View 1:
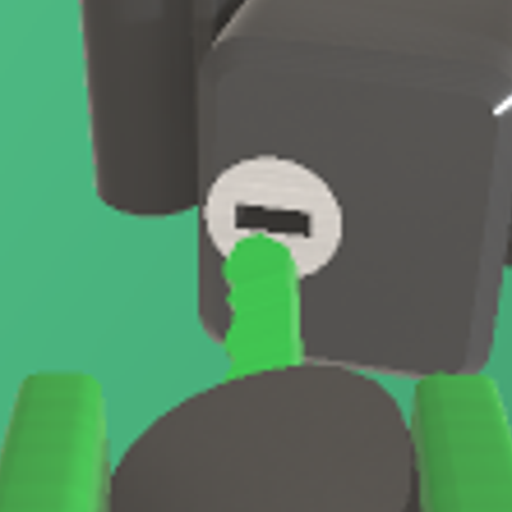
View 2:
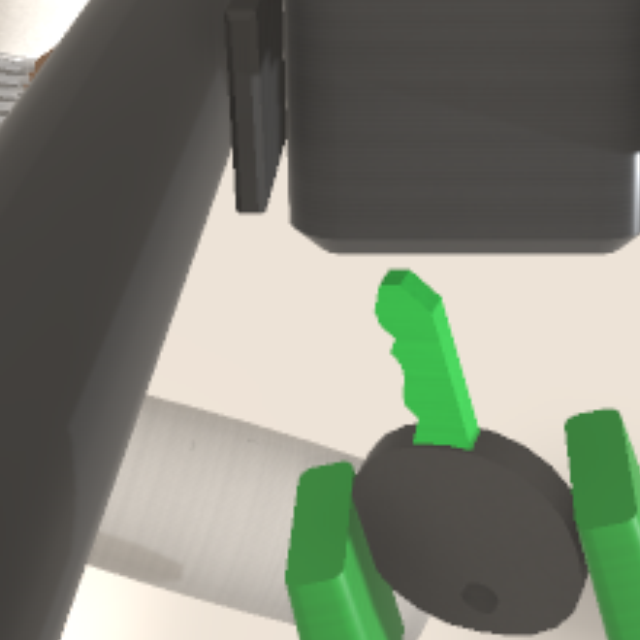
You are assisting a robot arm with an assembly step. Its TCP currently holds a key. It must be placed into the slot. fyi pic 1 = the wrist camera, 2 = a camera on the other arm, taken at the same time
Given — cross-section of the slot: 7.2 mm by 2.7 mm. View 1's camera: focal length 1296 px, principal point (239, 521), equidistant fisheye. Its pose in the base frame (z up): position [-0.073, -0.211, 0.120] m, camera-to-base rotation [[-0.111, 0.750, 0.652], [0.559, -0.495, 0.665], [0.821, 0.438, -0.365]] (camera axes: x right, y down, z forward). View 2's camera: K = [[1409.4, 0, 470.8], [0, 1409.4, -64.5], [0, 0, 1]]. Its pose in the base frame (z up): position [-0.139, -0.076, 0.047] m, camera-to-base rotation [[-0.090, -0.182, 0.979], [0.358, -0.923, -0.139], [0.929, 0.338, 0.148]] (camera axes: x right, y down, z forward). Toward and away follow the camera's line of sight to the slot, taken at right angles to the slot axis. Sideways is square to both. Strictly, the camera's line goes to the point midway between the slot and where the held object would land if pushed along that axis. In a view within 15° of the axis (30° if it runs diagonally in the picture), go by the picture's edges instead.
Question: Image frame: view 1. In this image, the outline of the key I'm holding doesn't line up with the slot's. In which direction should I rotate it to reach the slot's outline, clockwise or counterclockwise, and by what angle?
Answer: Clockwise, 22°.
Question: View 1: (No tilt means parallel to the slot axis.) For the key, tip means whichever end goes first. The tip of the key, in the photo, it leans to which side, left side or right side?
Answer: left
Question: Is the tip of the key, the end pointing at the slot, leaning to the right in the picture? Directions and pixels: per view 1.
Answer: No
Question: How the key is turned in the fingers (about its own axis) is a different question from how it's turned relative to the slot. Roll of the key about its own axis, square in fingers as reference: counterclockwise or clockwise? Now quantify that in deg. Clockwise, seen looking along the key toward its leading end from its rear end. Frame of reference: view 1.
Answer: counterclockwise, 22 degrees
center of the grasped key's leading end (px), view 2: (394, 276)
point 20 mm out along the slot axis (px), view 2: (396, 382)
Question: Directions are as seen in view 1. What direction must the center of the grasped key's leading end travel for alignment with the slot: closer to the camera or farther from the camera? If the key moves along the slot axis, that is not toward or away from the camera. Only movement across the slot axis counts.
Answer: farther
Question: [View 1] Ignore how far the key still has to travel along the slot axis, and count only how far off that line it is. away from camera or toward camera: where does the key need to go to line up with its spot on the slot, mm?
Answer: away from camera, 1.6 mm
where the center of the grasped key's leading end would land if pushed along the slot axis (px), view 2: (393, 189)
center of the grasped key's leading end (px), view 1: (253, 246)
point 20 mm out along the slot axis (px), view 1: (221, 332)
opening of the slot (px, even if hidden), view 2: (394, 182)
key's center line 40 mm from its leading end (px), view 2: (492, 606)
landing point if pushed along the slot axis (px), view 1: (273, 203)
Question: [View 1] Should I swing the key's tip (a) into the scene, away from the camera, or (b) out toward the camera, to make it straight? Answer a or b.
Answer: a
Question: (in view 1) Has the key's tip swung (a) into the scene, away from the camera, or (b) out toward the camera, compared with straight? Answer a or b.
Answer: b
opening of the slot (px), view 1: (273, 220)
